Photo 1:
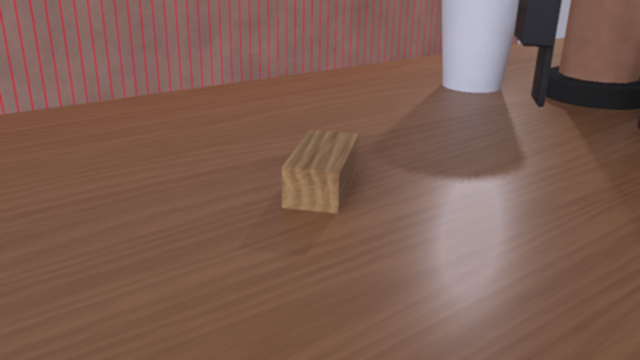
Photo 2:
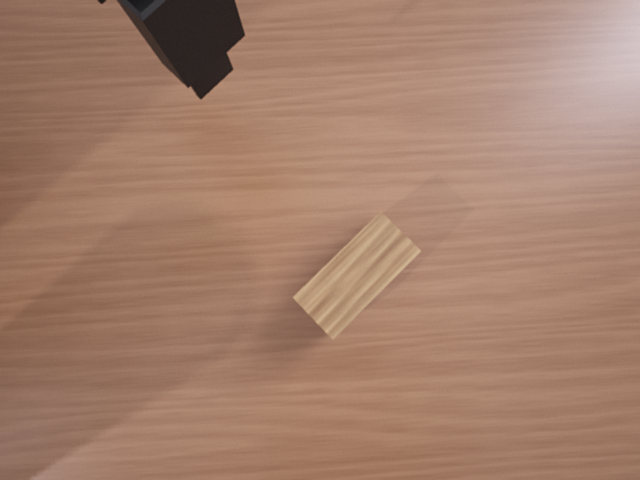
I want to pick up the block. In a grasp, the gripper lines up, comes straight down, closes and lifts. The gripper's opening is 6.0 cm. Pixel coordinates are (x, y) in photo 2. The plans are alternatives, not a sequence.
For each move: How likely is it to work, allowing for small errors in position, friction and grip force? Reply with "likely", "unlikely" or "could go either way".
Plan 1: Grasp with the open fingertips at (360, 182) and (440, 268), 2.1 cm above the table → could go either way
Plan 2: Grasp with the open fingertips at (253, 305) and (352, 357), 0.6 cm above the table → unlikely
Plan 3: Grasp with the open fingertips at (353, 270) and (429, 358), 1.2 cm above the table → unlikely
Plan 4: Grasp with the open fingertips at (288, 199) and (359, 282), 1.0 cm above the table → unlikely
